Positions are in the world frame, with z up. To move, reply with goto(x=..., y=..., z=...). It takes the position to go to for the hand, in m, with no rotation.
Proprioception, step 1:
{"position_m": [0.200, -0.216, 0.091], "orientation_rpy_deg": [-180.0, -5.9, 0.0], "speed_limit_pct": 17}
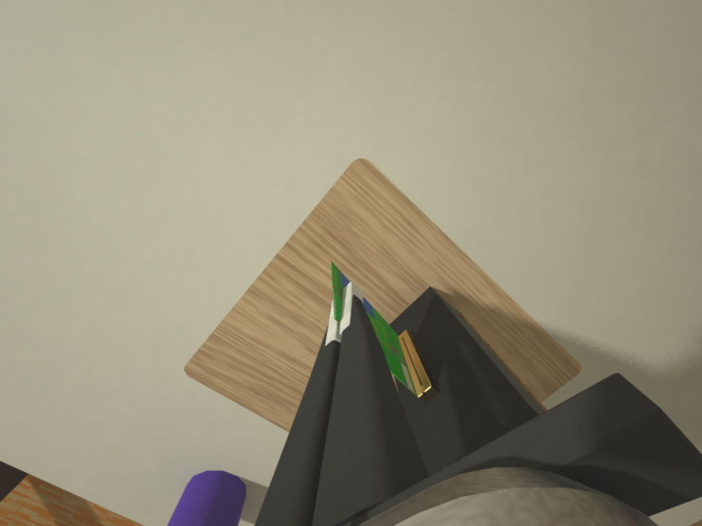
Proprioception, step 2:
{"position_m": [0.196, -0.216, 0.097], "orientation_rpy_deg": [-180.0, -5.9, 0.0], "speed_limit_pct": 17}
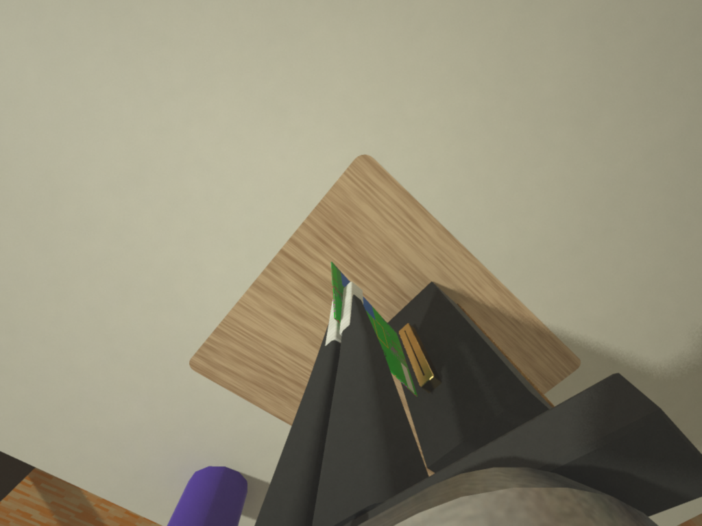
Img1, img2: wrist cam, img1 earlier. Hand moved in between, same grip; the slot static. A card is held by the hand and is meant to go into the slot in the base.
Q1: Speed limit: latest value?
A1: 17%
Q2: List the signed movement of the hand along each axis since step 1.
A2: [-0.004, 0.000, 0.006]
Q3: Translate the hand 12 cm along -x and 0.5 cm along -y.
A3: goto(x=0.076, y=-0.221, z=0.097)
